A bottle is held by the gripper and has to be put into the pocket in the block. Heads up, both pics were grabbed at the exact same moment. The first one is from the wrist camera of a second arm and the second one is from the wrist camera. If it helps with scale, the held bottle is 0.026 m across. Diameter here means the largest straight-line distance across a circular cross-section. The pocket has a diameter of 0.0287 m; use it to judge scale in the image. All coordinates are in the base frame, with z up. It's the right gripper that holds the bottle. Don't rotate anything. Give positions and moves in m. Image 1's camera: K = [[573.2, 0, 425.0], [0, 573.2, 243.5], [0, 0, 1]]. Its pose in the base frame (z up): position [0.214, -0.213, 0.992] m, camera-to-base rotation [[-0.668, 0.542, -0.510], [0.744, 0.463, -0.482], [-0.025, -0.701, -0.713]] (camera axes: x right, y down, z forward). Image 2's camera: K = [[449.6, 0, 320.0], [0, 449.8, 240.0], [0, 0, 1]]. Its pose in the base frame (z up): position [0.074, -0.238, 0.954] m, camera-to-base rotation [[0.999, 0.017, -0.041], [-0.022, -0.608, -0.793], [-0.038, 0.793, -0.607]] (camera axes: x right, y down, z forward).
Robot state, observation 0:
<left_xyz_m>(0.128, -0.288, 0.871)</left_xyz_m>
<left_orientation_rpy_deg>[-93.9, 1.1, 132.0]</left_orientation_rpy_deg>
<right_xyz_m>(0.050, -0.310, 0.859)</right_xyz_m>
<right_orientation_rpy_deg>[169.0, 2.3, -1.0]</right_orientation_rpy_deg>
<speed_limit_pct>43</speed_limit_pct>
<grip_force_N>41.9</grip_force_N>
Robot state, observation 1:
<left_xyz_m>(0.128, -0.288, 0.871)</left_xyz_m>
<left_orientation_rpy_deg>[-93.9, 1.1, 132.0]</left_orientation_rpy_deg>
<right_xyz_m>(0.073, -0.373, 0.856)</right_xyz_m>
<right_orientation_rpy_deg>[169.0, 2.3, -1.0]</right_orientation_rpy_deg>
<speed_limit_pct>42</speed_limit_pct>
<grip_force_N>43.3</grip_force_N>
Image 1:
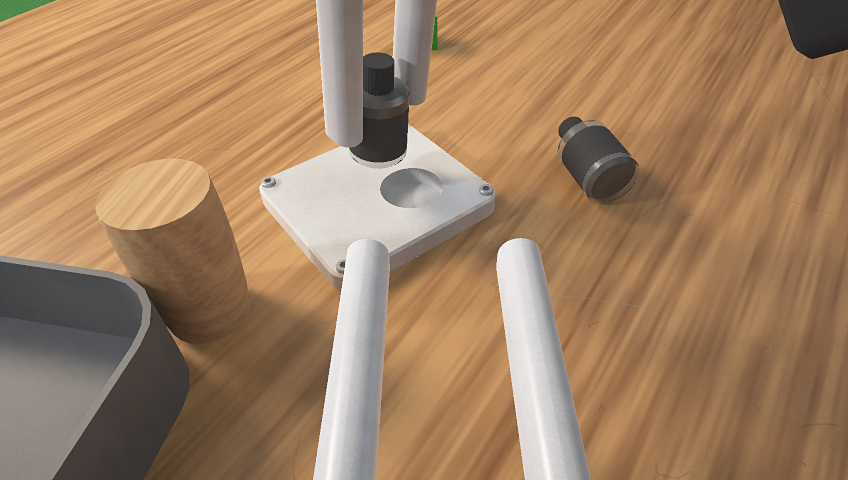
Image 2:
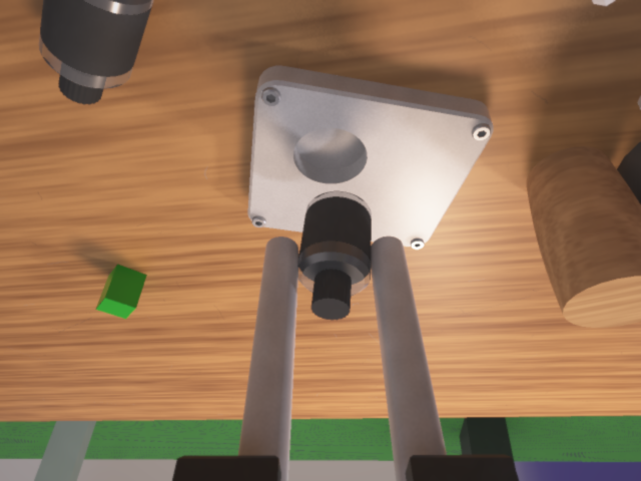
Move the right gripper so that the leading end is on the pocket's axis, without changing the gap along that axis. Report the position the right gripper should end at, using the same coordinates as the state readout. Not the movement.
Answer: (0.069, -0.356, 0.856)

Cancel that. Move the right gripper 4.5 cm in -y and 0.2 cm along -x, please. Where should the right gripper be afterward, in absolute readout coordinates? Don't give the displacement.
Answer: (0.071, -0.418, 0.856)

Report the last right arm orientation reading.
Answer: [169.0, 2.3, -1.0]
